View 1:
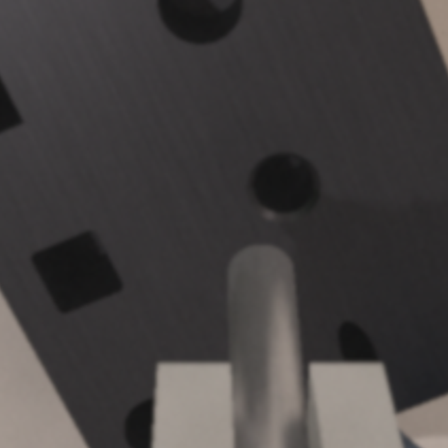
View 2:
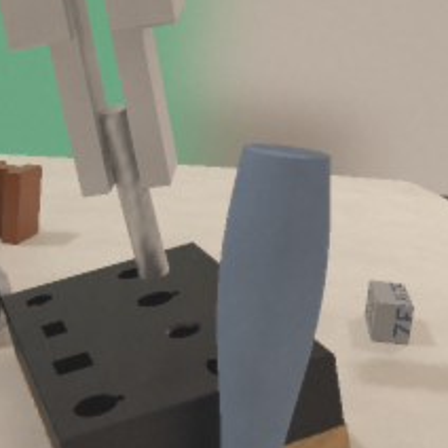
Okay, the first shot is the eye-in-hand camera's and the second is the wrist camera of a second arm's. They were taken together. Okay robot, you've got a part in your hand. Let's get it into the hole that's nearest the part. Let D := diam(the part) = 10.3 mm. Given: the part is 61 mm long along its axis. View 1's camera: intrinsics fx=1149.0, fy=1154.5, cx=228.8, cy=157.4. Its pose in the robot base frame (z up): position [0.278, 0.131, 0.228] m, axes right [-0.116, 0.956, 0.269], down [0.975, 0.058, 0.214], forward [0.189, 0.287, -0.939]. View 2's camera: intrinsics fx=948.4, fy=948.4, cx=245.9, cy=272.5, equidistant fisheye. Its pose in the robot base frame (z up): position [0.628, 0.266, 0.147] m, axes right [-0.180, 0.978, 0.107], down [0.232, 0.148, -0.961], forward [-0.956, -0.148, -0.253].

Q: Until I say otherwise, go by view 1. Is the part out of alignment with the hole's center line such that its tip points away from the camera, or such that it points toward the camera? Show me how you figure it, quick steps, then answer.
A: If it were straight, the part would be seen about 25° from end-on
It's seen about 36° from end-on
Its tail end leans 36 - 25 = 11° away from the camera, so its tip points toward the camera
Final answer: toward
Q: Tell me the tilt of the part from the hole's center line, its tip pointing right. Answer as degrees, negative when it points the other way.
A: 1
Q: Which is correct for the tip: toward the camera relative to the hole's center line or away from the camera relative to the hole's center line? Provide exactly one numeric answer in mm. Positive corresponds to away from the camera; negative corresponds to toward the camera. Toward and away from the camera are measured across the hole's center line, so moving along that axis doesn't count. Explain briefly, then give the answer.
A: View 1: tip at [260, 267], hole at [283, 187]
View 2: tip at [155, 274], hole at [183, 329]
Let g be the gap along the axis, d the offset away from view 1's camera, and s the offset to the right in view 1
s ≈ -5.3 mm
In view 1 it looks 11.9 mm out along the axis: 0.36 g + 0.93 d + 0.03 s = 11.9
In view 2 it looks 20.1 mm out along the axis: 0.92 g - 0.39 d - 0.03 s = 20.1
Solving: g = 23.3 mm, d = 3.9 mm
Final answer: 3.9
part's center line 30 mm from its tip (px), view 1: [267, 398]
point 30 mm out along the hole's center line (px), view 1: [294, 259]
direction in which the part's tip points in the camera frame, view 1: [-0.01, -0.51, 0.86]
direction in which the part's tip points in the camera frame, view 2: [0.17, 0.84, 0.52]
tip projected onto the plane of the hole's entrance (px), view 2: [168, 337]
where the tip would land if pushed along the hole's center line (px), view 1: [256, 210]
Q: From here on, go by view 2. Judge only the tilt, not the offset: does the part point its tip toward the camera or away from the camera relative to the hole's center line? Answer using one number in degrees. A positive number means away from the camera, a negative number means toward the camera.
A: 11
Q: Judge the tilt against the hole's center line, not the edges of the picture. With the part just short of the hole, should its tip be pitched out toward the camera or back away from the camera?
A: Out toward the camera
